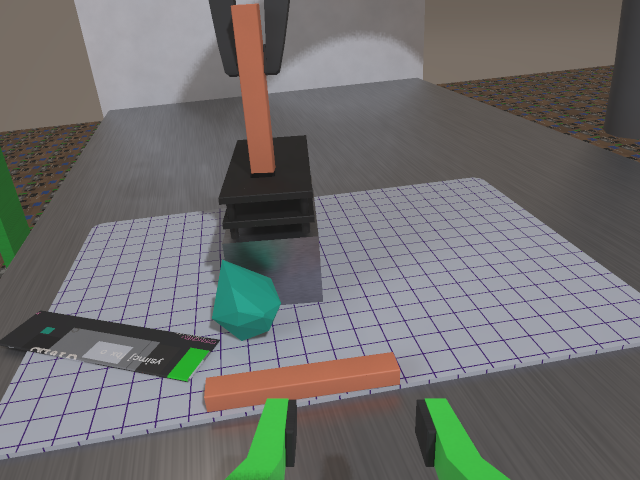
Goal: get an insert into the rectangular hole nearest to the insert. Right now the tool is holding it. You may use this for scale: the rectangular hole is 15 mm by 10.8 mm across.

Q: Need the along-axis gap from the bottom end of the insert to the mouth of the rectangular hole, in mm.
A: 2.5
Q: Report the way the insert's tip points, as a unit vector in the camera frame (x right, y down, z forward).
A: [0.05, 0.89, 0.46]
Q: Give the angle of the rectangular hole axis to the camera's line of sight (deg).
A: 71
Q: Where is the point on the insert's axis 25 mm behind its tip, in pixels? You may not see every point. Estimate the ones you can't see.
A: [259, 131]
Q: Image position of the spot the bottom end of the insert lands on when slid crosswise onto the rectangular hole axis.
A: [262, 170]
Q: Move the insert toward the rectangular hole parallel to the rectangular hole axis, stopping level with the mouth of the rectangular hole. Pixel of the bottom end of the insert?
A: [263, 173]
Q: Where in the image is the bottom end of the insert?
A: [263, 170]
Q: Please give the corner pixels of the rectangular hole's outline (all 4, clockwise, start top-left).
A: [251, 172], [275, 170], [274, 176], [250, 178]
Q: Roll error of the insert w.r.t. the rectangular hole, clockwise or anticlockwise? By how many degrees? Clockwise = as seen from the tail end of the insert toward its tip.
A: 6° clockwise
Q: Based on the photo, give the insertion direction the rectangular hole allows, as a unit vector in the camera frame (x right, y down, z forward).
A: [0.06, 0.89, 0.45]
